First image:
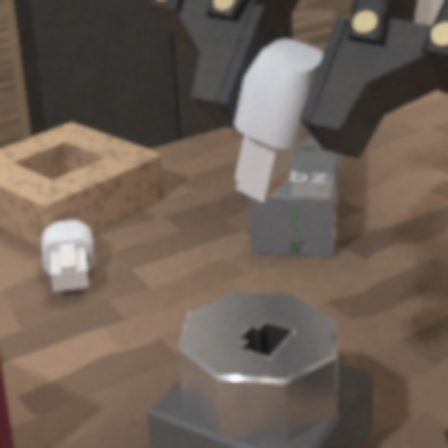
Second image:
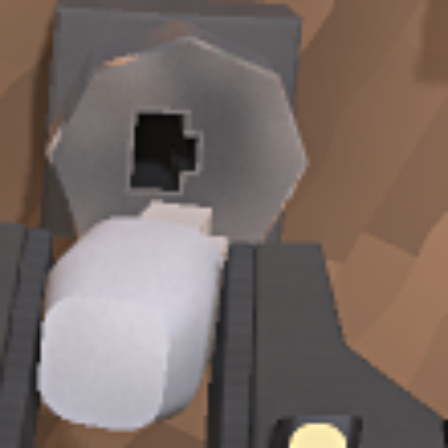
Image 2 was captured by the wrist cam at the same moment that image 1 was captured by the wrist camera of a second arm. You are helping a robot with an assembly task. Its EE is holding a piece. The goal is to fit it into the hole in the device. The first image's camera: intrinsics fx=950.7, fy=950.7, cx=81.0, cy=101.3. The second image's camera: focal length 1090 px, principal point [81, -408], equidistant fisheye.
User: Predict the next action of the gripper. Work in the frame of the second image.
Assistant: Tilt the piece's back end 15 degrees to the right and 6 degrees further from the camera, pivoting on its tip. Move the piece 0.8 mm nearer to the camera. Then guide it straight in.
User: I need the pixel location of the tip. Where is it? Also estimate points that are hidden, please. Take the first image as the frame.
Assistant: [262, 185]
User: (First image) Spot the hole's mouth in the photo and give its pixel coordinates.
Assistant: [267, 339]
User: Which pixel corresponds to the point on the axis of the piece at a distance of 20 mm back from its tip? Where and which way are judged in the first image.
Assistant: [281, 106]
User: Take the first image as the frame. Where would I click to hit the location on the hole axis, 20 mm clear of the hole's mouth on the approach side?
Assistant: [263, 262]
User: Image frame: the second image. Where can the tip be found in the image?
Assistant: [177, 251]
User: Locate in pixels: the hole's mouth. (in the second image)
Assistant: [157, 151]
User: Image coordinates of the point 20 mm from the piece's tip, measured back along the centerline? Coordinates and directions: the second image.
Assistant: [135, 315]
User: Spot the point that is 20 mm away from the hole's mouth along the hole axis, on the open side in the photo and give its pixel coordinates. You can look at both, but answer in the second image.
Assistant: [167, 194]
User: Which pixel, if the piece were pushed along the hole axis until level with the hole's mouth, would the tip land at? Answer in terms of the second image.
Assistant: [157, 156]
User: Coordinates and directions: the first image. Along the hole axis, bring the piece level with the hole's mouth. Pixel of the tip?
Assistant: [269, 337]
